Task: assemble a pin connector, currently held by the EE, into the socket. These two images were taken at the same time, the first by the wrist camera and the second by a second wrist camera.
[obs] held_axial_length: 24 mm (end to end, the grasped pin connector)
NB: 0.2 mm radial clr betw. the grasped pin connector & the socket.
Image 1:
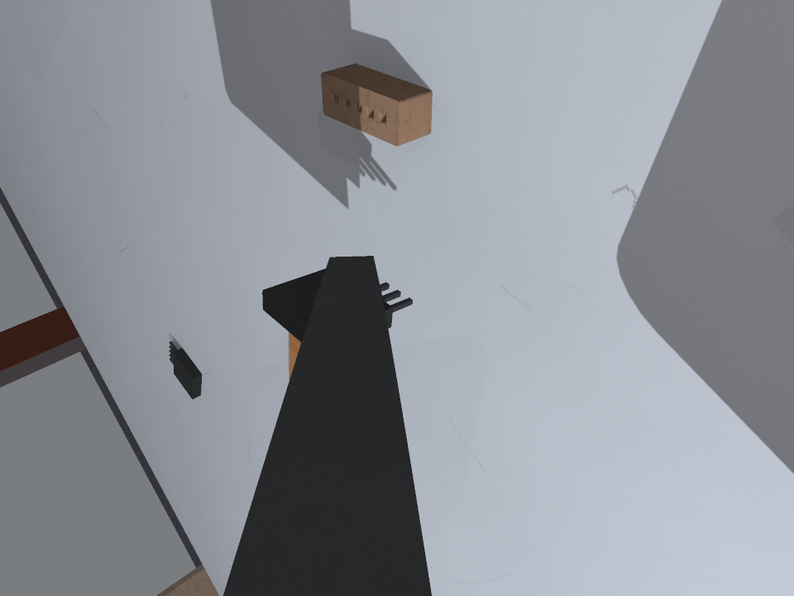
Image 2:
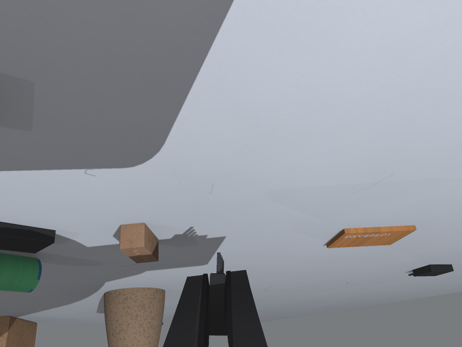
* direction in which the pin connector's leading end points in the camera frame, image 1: [0.75, -0.30, 0.59]

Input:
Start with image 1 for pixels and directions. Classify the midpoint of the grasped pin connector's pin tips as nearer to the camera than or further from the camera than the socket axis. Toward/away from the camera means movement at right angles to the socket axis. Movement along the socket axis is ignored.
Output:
further

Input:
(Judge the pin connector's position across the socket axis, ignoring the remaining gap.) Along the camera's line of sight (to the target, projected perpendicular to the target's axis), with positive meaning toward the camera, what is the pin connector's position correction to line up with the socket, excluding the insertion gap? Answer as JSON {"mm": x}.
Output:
{"mm": 4.7}
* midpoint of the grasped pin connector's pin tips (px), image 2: [220, 257]
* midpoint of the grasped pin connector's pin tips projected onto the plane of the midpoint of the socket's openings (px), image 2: [219, 236]
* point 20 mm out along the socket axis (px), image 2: [139, 312]
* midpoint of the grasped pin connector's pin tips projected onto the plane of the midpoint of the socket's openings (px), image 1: [412, 272]
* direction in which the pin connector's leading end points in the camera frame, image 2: [0.02, -0.92, 0.38]
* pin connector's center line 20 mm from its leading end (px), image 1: [305, 317]
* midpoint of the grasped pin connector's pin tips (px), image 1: [387, 285]
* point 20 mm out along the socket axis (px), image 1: [272, 136]
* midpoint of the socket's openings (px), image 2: [140, 255]
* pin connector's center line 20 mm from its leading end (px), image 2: [218, 323]

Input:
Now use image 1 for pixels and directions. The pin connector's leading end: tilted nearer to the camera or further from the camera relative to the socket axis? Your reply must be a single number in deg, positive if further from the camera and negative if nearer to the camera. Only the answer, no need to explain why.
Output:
1
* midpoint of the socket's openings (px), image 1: [358, 108]
